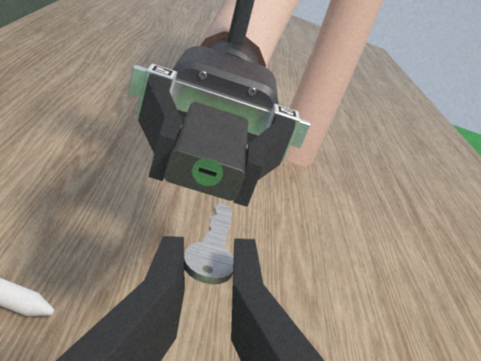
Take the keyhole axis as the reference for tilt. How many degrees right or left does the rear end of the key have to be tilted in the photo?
3.0° right.
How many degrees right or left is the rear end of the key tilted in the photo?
3.0° left.
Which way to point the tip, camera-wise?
Away from the camera.
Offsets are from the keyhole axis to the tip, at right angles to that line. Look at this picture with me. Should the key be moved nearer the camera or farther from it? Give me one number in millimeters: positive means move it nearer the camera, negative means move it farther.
+4 mm
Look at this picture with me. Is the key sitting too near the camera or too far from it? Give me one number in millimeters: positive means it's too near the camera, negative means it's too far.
-4 mm
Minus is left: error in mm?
10 mm
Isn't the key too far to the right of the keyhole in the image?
Yes
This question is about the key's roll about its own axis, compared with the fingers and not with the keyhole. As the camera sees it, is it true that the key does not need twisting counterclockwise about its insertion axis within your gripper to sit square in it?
No
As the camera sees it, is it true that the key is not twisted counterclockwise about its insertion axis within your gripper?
Yes
